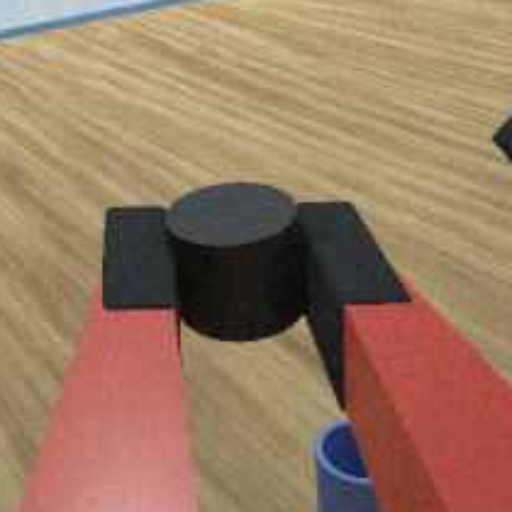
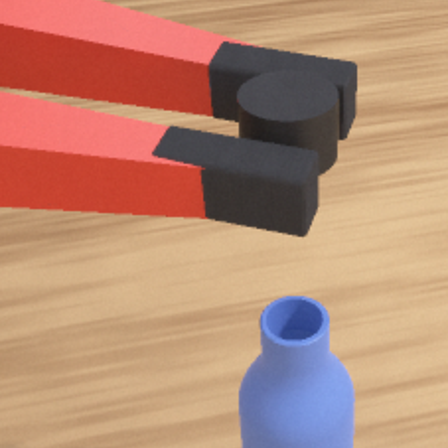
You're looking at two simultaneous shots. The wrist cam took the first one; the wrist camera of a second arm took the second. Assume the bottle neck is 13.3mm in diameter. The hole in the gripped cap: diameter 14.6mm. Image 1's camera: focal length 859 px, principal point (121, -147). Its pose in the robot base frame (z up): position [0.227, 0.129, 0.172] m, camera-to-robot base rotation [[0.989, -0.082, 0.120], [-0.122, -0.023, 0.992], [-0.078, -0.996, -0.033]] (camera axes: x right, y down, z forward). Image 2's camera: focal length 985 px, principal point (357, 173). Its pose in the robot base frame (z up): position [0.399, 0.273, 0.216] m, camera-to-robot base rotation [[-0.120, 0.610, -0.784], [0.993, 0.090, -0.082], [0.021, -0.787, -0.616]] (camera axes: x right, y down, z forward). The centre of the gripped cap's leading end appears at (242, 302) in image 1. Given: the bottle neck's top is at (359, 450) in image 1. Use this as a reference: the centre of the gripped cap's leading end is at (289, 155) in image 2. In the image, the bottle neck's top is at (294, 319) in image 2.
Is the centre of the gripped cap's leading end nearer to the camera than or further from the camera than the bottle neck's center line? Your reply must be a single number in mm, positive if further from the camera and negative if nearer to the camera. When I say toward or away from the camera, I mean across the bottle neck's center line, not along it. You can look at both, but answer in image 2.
17.0

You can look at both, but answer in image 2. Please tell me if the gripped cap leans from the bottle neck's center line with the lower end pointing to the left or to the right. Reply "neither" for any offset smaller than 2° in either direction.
neither
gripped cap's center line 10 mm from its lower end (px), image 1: (233, 233)
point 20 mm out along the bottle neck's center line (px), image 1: (350, 316)
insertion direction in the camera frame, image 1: [0.08, 1.00, 0.03]
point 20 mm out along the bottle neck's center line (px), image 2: (292, 241)
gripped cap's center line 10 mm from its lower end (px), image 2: (288, 109)
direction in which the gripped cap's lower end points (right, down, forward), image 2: [-0.02, 0.82, 0.57]
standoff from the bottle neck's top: 26.4 mm
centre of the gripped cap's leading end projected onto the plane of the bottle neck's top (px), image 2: (292, 258)
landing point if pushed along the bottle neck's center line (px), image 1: (256, 486)

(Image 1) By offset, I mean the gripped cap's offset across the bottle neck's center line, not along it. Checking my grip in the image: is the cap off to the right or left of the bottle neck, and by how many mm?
Left, 15.0 mm

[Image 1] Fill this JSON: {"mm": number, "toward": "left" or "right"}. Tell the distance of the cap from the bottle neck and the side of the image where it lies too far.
{"mm": 15.0, "toward": "left"}
